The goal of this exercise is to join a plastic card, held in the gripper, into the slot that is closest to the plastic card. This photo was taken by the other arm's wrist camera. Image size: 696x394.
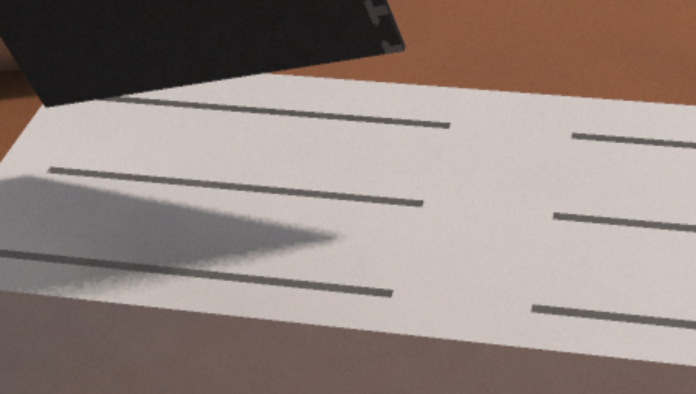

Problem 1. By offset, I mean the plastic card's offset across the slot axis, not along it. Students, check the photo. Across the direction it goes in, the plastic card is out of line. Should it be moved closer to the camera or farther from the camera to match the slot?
Farther
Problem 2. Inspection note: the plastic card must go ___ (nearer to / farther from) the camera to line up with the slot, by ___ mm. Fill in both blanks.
Farther from, 1.5 mm
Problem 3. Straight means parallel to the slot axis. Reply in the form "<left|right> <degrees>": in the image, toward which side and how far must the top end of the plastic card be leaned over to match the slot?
right 17
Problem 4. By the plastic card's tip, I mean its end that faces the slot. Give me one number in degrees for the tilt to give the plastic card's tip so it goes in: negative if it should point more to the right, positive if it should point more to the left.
+17°
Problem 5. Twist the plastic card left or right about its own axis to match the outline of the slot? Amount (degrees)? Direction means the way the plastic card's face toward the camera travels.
right, 3°
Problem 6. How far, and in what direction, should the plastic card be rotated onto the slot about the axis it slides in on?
3 degrees counterclockwise
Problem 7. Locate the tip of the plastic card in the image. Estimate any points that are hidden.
(215, 80)
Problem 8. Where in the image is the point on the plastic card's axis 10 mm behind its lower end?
(181, 15)
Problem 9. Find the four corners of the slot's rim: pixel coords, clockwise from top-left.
(55, 167), (418, 200), (416, 206), (51, 173)
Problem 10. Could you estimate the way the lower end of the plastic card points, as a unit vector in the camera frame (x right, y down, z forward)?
[0.34, 0.67, 0.66]
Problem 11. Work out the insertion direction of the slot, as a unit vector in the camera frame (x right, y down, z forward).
[0.05, 0.73, 0.68]
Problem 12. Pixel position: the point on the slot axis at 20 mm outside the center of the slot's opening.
(210, 59)
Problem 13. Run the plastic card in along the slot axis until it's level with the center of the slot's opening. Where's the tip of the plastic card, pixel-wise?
(233, 192)
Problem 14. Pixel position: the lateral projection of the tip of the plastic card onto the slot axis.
(213, 74)
